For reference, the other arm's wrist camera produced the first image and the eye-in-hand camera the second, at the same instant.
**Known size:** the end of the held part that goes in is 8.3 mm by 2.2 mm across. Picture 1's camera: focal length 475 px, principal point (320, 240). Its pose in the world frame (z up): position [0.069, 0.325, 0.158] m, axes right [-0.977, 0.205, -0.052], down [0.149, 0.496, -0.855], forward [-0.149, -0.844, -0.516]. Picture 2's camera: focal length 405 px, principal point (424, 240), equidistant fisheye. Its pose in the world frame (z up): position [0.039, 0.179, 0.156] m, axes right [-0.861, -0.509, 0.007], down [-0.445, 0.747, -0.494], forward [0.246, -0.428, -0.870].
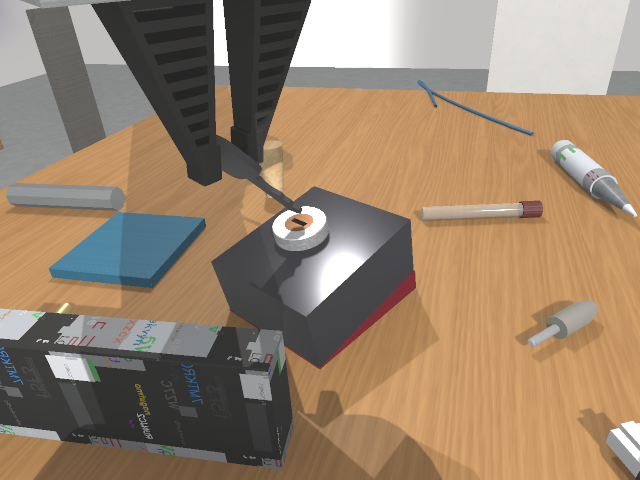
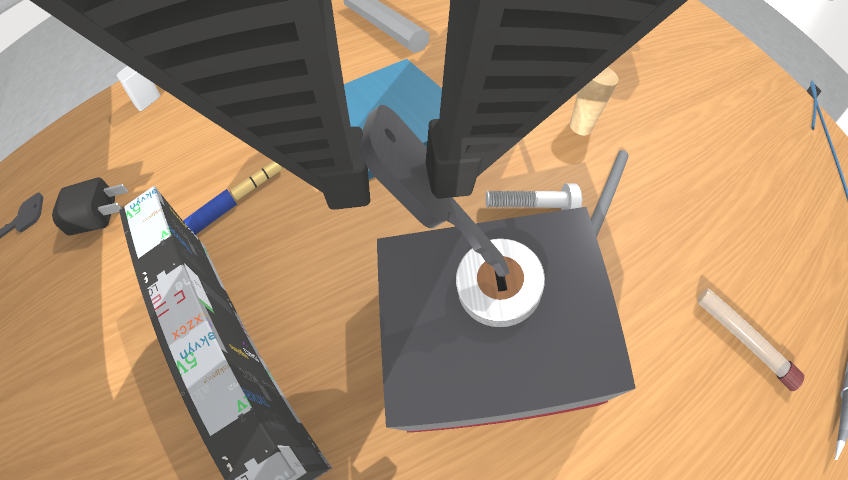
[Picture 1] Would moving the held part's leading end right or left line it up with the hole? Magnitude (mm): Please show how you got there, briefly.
Tip at (300, 211), hole at (299, 222)
Gap along the axis ≈ 5.9 mm
Pushed straight in, it lands at (302, 221)
Its miss has a component of 3.5 px right
Scale that way ≈ 2.06 px/mm
Offset = 3.5 / 2.06 = 1.7 mm
Final answer: left, 1.7 mm
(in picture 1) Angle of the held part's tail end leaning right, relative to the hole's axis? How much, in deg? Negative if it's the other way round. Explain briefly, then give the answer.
Tip at (300, 211)
30 mm back along its center line: (252, 176)
If it were straight, that would be at (287, 156)
The difference has a component of 38.9 px left
At about 2.27 px/mm, that's 38.9 / 2.27 = 17.1 mm
Its tail end leans asin(17.1 / 30) = 35° that way, so its tip points right
Final answer: -35
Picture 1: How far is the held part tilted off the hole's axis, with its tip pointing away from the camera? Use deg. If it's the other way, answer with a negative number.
2
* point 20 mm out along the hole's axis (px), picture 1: (290, 187)
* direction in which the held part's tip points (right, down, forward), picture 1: [0.68, 0.49, 0.54]
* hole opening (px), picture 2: (500, 277)
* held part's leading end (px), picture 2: (505, 272)
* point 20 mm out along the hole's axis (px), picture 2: (501, 246)
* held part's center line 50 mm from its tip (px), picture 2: (390, 145)
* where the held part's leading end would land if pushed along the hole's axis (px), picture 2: (505, 279)
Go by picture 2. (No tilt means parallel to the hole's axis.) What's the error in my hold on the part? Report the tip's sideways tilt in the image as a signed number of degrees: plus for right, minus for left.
32°
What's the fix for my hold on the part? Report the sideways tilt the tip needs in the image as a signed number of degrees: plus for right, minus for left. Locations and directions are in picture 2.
-32°
